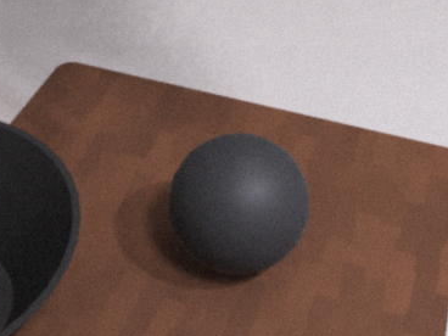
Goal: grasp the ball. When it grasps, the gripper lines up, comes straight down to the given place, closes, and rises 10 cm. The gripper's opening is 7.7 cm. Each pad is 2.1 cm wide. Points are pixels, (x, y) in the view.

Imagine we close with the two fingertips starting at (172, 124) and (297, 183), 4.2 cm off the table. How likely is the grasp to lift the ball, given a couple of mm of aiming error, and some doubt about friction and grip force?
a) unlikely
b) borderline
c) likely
a
